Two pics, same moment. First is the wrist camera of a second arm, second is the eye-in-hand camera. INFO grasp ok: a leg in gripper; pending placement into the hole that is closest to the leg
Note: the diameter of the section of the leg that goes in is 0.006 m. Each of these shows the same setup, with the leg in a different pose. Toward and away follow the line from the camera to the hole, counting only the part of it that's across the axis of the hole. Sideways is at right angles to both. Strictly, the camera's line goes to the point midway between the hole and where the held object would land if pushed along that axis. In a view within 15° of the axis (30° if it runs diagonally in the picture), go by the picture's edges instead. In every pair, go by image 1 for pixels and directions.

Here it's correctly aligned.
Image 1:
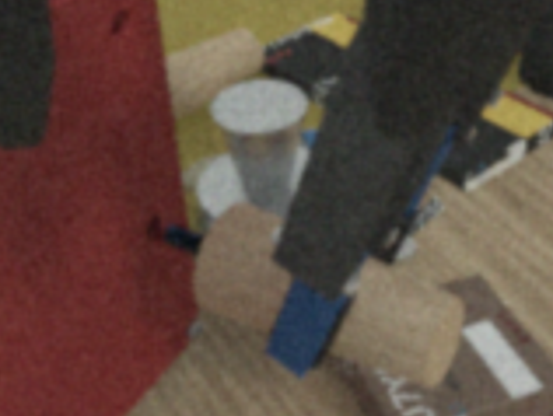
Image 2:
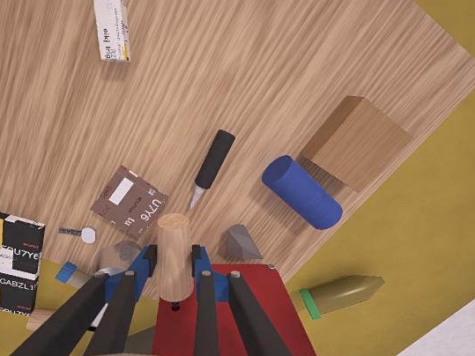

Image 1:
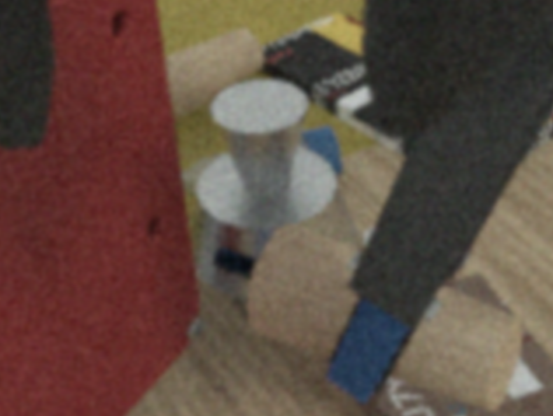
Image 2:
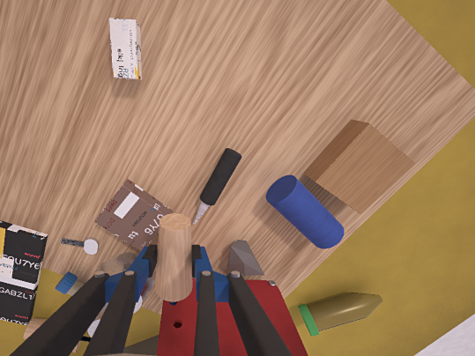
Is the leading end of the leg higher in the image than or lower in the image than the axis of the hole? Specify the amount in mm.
0.7 mm lower
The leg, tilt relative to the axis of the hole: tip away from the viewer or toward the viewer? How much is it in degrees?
1° away
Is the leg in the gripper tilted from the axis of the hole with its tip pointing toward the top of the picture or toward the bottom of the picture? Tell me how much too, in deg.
1° down
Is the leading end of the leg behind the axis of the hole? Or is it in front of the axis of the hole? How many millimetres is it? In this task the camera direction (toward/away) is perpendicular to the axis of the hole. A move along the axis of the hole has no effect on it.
7.1 mm behind
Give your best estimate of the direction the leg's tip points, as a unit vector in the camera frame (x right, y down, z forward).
[-0.81, -0.19, 0.56]

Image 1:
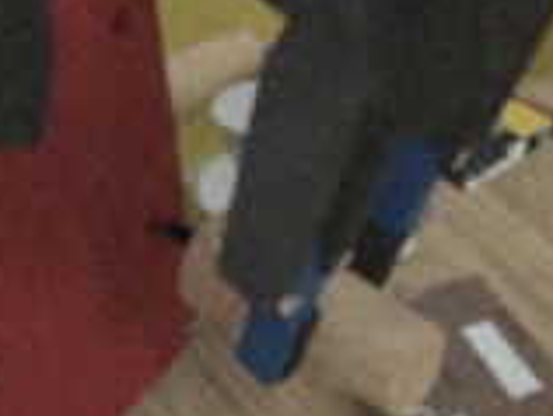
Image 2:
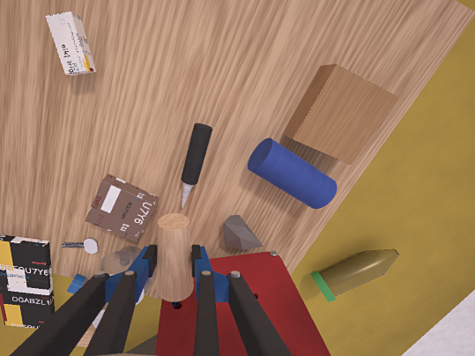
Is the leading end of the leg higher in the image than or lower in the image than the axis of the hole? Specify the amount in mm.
1.6 mm higher
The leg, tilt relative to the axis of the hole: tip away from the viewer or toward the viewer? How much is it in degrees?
6° away
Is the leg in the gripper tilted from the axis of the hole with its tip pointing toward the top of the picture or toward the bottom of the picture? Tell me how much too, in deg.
7° up
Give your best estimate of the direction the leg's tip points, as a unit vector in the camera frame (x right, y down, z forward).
[-0.71, -0.29, 0.65]
